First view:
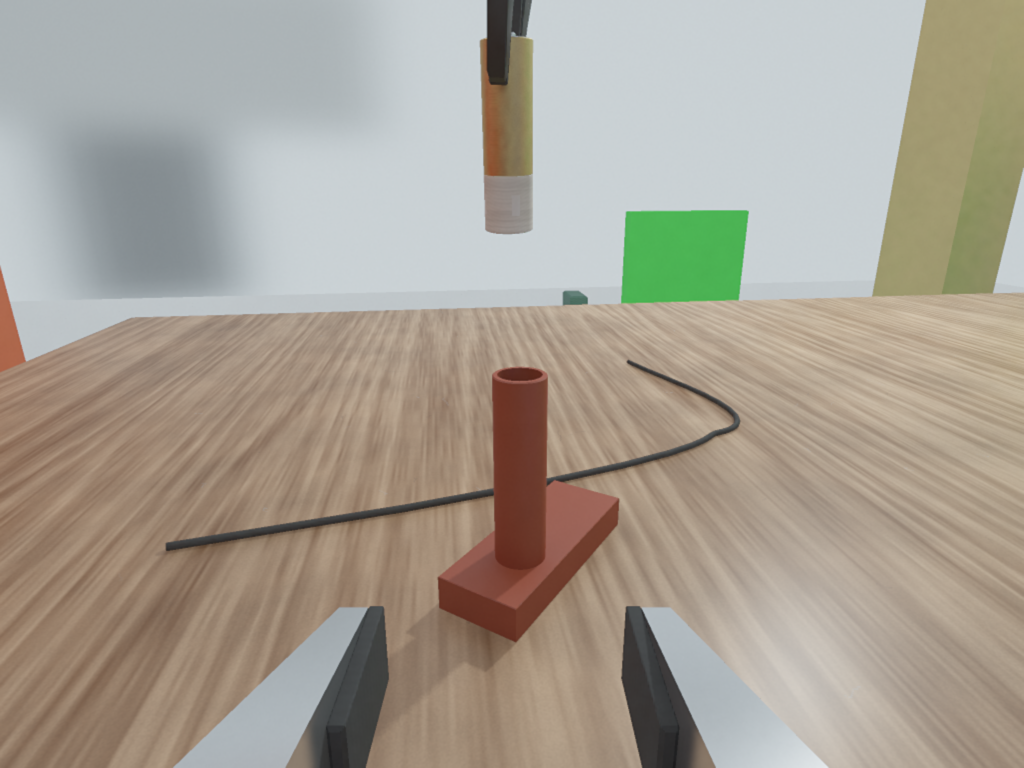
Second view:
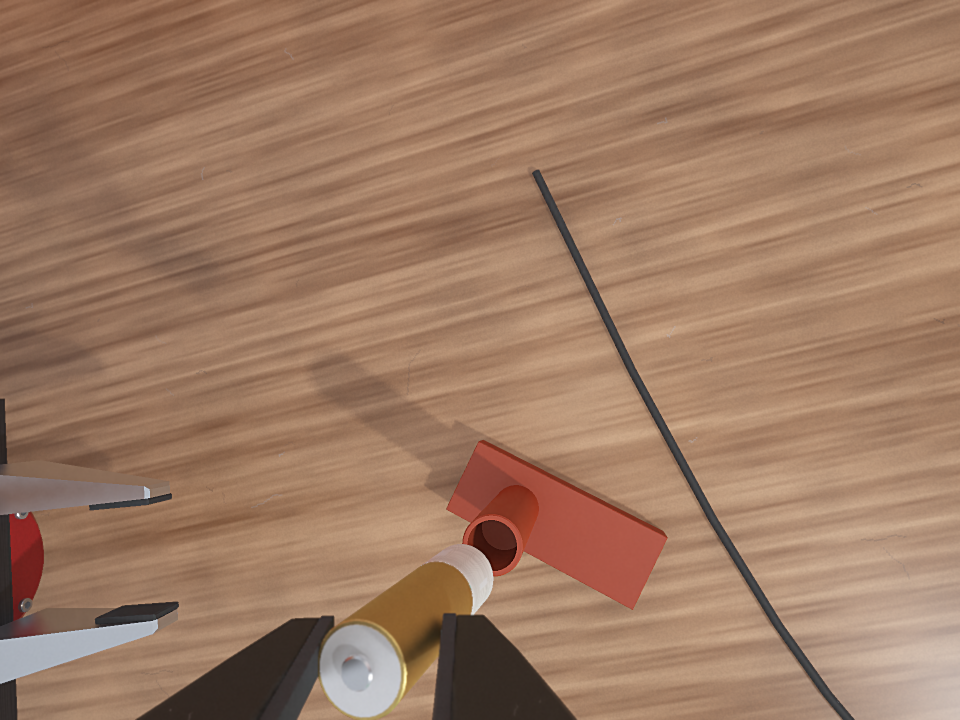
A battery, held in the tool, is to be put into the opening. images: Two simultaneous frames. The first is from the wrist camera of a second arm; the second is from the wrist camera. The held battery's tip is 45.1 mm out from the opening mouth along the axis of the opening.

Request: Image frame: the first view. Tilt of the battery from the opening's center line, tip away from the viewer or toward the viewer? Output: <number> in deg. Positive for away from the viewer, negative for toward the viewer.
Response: 6

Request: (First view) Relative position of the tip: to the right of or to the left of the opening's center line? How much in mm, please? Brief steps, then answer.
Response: Tip at (508, 230), opening at (519, 374)
Gap along the axis ≈ 45.1 mm
Pushed straight in, it lands at (509, 373)
Its miss has a component of 10.0 px to the left
Scale that way ≈ 3.09 px/mm
Offset = 10.0 / 3.09 = 3.2 mm
Answer: 3.2 mm left
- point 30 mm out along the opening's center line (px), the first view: (519, 280)
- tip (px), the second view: (462, 576)
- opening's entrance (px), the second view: (492, 545)
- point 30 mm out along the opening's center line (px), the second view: (474, 572)
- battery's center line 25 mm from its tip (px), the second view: (422, 613)
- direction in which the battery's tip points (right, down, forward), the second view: [0.27, 0.07, 0.96]
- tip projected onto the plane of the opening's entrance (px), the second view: (492, 534)

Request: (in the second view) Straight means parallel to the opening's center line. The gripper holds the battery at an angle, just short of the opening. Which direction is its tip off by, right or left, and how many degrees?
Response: Right, 6 degrees

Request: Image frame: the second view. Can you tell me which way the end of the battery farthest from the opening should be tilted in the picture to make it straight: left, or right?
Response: Right
